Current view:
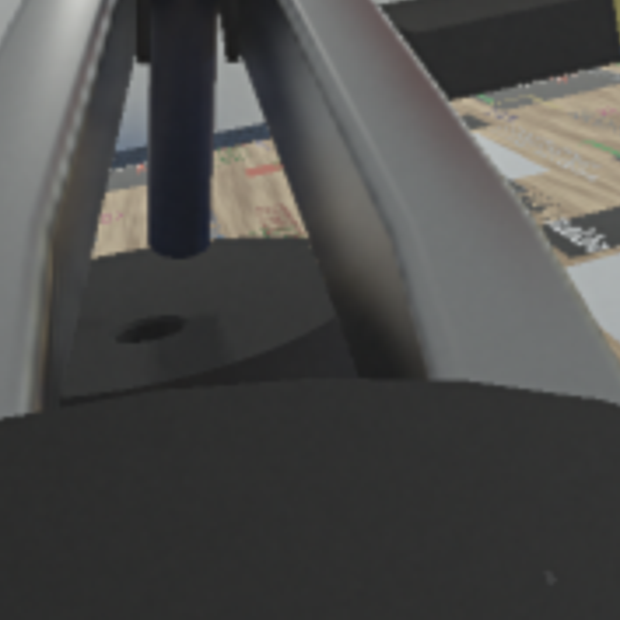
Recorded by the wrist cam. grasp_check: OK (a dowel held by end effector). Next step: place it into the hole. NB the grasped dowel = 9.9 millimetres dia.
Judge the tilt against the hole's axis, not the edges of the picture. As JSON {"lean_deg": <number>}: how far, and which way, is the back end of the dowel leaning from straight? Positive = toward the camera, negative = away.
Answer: {"lean_deg": 24.7}
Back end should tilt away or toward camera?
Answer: away
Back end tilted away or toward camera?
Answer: toward
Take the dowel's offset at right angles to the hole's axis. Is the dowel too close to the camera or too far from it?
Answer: Too far
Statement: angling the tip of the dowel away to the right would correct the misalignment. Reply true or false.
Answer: true
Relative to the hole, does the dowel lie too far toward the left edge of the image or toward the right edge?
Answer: It lies too far toward the right edge.
